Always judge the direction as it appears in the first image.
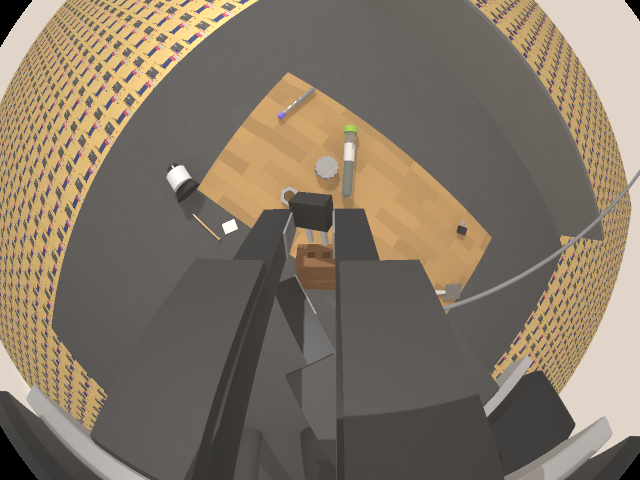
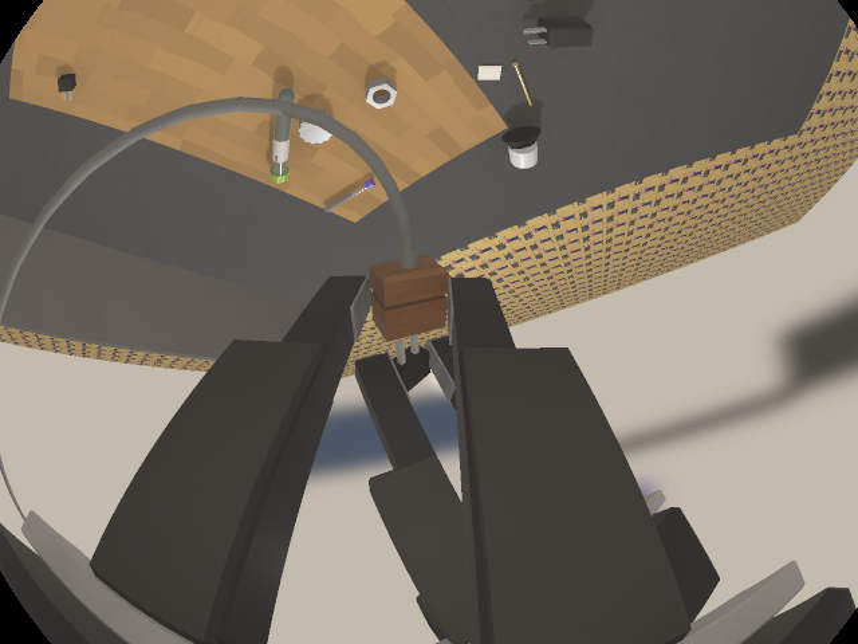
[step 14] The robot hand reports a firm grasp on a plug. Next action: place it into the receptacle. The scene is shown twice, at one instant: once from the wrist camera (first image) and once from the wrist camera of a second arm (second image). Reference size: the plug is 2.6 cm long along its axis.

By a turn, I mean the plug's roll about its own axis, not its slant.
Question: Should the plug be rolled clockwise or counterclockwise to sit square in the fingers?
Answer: counterclockwise

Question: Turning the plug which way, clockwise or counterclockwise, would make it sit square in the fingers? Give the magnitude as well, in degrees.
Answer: 22° counterclockwise

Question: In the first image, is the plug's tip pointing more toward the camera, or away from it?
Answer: away
